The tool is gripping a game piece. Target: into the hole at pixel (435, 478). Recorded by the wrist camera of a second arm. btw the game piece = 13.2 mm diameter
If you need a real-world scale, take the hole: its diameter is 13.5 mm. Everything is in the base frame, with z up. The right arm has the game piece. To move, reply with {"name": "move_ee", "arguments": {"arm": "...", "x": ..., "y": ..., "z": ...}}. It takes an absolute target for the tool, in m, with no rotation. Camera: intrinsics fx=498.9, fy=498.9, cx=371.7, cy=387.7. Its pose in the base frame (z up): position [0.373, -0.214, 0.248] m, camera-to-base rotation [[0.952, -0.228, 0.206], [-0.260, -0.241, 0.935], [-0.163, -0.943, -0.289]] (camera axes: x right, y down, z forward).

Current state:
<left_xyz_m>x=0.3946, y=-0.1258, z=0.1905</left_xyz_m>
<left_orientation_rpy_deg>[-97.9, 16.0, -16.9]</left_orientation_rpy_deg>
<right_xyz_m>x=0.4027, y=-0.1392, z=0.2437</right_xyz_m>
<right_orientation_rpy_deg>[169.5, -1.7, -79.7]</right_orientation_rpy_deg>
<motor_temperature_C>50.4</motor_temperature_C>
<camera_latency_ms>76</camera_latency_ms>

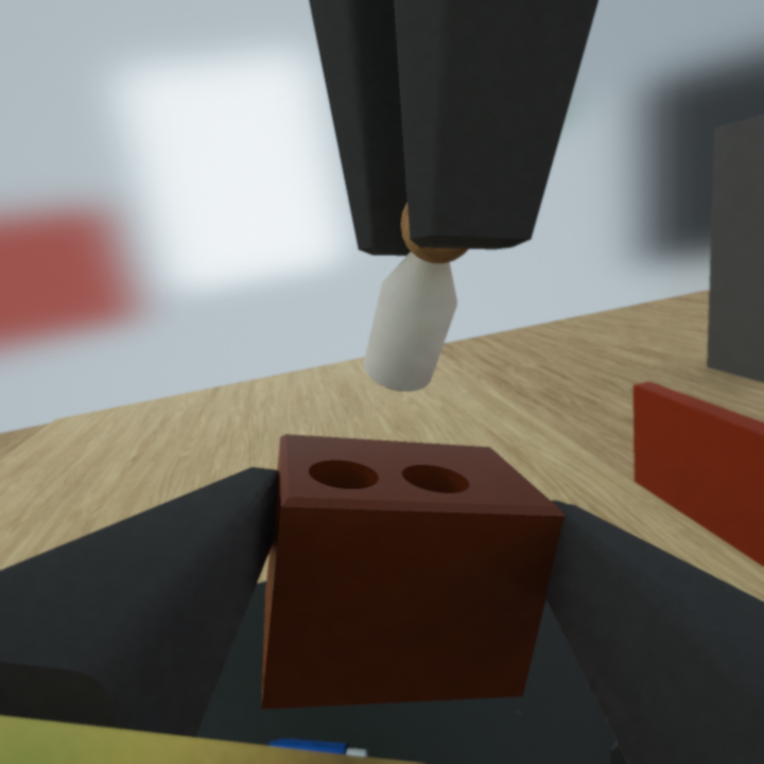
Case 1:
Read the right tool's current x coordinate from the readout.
0.4027

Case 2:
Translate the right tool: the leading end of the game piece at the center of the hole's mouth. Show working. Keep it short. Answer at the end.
Now at x=0.4027, y=-0.1392, z=0.2437
Move by x=0.0034, y=-0.0033, z=-0.0224
x: 0.4027 + 0.0034 = 0.4061
y: -0.1392 - 0.0033 = -0.1425
z: 0.2437 - 0.0224 = 0.2213
So: {"name": "move_ee", "arguments": {"arm": "right", "x": 0.4061, "y": -0.1425, "z": 0.2213}}
